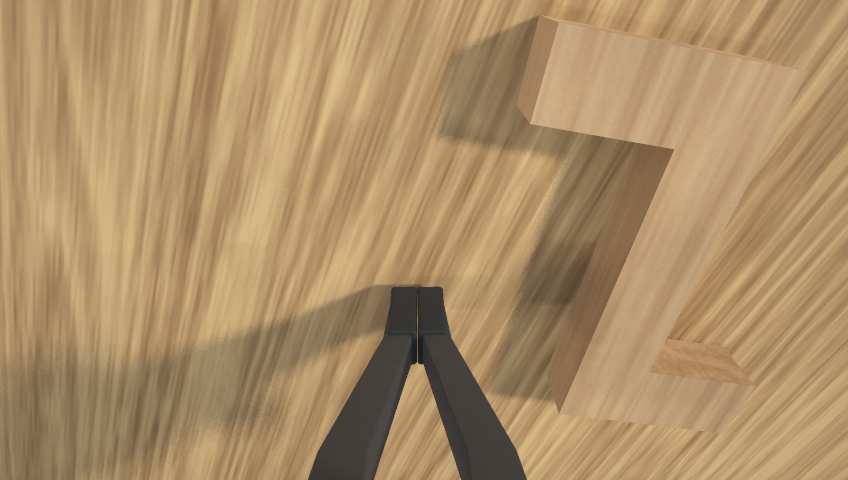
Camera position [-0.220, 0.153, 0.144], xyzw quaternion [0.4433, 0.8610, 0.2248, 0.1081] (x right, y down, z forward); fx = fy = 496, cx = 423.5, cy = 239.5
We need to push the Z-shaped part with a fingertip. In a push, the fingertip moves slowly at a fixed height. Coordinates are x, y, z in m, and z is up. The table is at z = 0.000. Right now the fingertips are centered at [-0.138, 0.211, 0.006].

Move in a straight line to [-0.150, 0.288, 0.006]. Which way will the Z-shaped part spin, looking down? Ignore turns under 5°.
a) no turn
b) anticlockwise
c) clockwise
b

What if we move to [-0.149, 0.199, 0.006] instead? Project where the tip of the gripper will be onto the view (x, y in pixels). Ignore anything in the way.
[406, 263]

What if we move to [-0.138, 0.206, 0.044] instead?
[401, 377]

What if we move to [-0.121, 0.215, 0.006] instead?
[395, 339]
